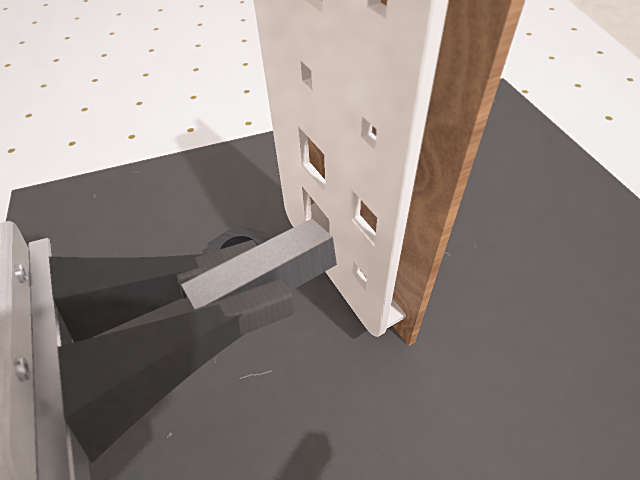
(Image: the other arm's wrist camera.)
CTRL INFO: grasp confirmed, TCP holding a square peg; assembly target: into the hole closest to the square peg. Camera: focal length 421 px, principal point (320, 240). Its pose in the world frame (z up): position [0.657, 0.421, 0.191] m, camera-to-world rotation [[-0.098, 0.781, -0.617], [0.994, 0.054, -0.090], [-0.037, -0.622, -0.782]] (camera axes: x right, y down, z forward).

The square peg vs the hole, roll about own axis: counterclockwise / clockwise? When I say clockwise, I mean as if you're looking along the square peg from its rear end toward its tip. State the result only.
Counterclockwise
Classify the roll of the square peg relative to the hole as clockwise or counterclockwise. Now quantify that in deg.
11 degrees counterclockwise
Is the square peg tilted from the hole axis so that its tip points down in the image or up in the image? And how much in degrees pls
2 degrees up
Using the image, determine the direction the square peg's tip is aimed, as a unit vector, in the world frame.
[-0.64, 0.77, -0.02]
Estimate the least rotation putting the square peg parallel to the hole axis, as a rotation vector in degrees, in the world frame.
[1, 1, -4]
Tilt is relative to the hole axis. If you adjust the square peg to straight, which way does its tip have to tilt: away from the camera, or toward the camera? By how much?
Toward the camera, 3 degrees
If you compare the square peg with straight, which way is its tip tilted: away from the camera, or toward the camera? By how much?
Away from the camera, 3 degrees
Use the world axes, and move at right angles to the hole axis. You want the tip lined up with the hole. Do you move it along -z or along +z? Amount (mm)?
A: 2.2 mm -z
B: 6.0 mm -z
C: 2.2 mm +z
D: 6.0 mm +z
C
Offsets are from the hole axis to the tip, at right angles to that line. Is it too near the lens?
No
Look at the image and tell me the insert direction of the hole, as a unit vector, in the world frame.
[-0.58, 0.81, 0.00]
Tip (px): (324, 241)
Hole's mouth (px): (363, 218)
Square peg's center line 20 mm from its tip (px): (271, 269)
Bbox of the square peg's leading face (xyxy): [311, 218, 336, 264]
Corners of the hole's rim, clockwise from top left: (352, 191), (376, 217), (373, 244), (351, 218)
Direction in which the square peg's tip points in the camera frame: [0.83, -0.44, 0.34]
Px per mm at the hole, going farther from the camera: 1.2
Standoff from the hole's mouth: 15.2 mm
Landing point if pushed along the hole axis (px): (363, 223)
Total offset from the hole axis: 2.2 mm
